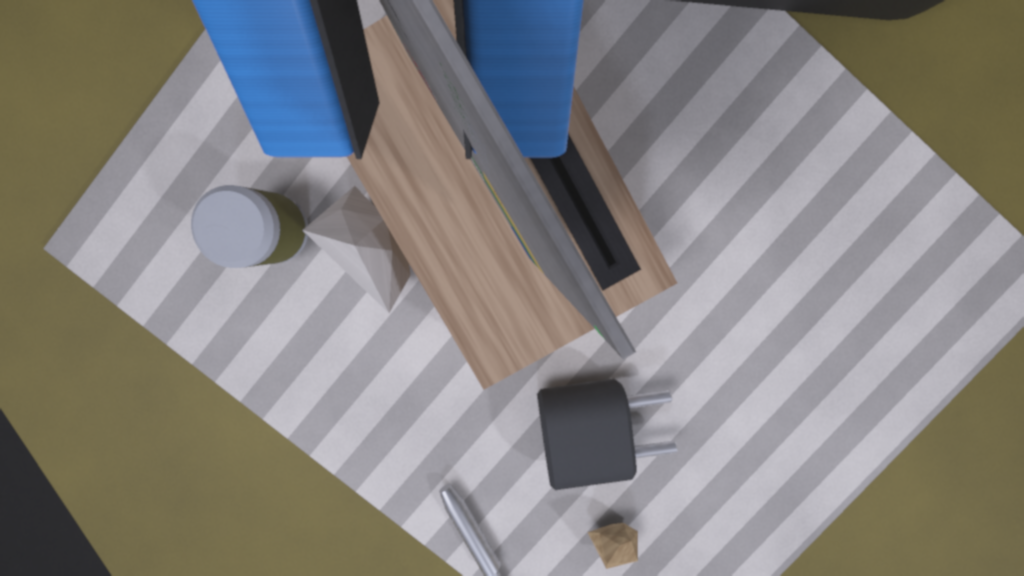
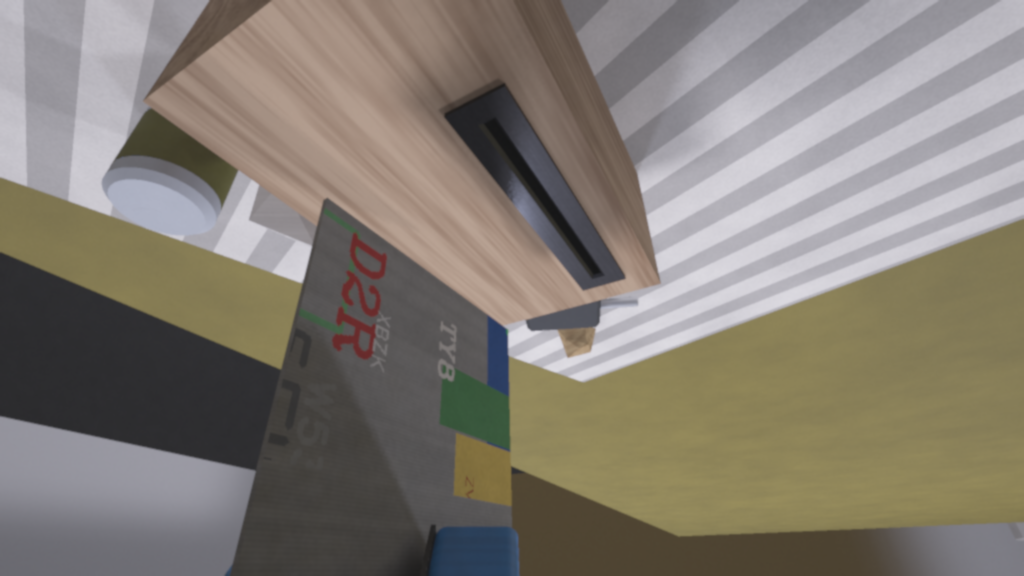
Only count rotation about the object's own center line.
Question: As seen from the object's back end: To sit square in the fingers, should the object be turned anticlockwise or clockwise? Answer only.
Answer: Clockwise
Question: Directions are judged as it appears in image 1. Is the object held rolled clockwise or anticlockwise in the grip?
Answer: Anticlockwise
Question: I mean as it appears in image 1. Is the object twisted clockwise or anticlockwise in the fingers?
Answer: Anticlockwise
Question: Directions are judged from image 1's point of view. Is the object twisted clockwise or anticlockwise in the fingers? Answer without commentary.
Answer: Anticlockwise
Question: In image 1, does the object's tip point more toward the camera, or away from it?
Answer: Away
